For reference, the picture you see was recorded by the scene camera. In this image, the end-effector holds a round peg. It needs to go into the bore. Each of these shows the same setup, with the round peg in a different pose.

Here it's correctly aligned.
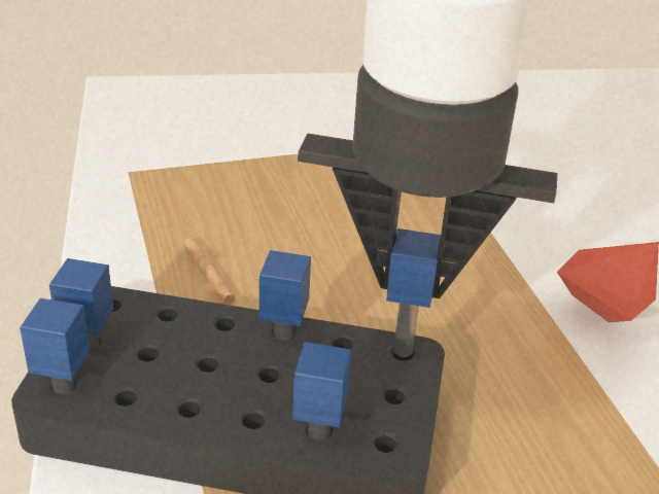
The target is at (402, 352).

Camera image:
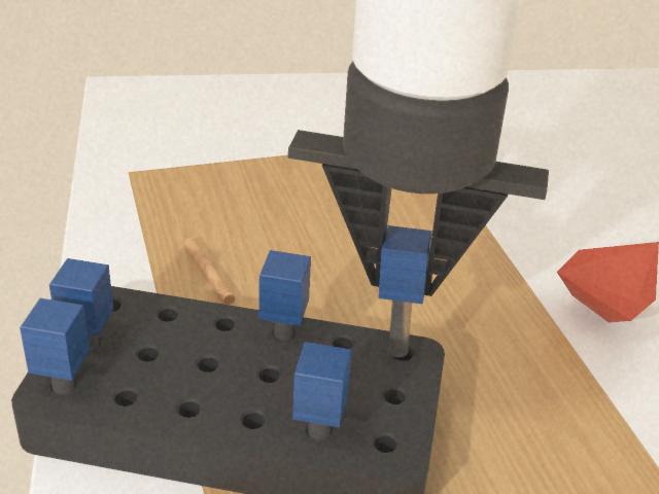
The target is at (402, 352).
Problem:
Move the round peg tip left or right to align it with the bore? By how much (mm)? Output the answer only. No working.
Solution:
Right, 2.4 mm

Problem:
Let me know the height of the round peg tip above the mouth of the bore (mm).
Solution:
2.1 mm

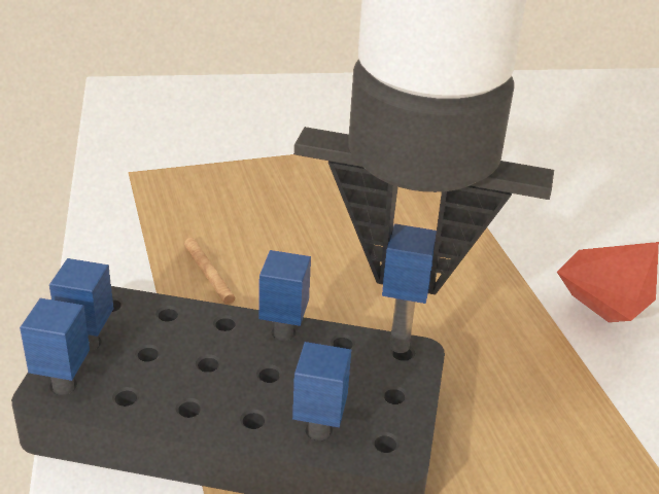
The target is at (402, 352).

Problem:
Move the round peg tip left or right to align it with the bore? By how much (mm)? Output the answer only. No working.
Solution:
Right, 2.1 mm

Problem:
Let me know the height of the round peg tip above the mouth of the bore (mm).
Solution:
2.4 mm

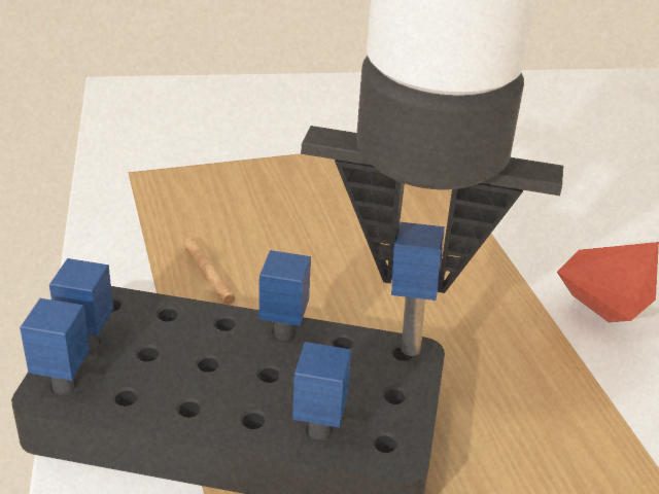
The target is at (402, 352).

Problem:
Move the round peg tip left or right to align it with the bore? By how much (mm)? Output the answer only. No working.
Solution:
Left, 4.0 mm

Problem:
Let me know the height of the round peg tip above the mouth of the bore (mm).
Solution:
5.3 mm

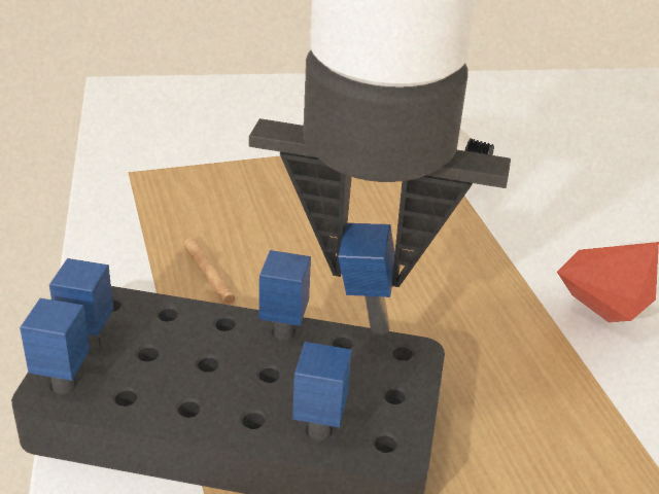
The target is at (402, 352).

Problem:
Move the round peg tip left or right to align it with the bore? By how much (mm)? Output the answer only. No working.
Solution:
Right, 12.9 mm

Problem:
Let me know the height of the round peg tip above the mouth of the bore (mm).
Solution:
8.5 mm

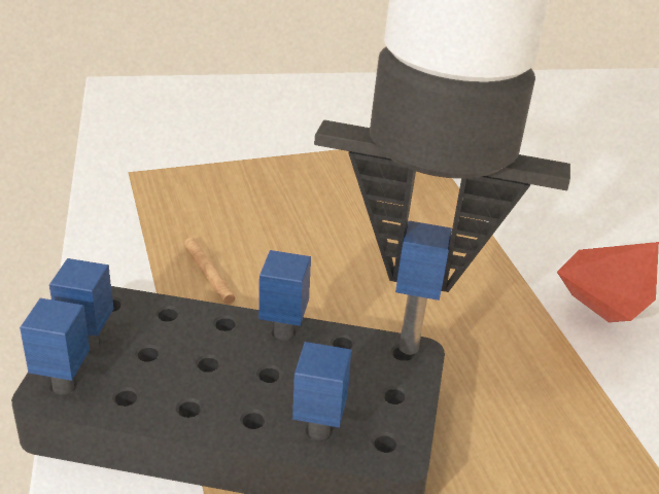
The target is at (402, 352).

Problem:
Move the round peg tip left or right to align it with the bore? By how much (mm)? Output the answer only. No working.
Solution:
Left, 2.6 mm

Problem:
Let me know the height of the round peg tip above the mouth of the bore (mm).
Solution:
2.9 mm

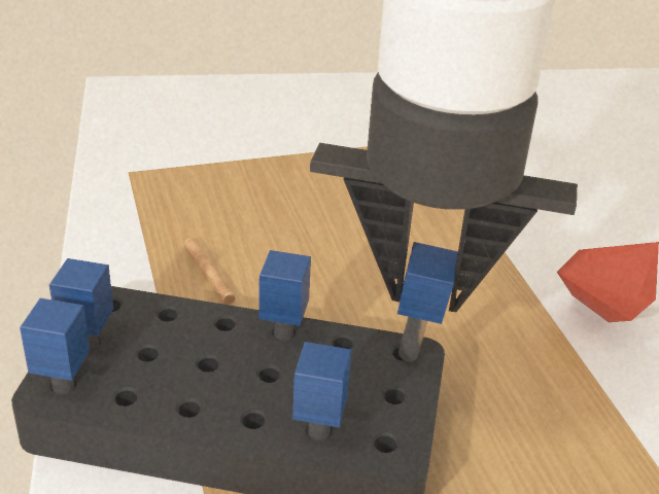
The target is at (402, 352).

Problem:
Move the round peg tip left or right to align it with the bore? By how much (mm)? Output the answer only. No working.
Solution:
Left, 2.8 mm

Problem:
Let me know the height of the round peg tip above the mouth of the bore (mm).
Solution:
3.6 mm

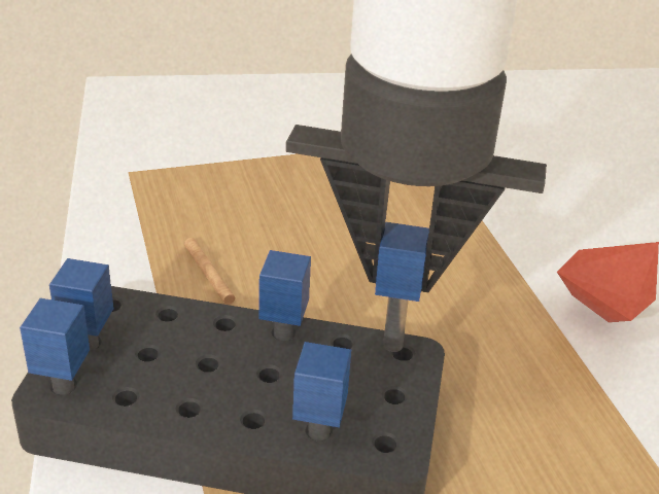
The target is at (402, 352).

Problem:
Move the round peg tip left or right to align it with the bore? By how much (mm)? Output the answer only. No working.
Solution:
Right, 5.5 mm

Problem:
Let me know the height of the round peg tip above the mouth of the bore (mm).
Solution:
4.1 mm
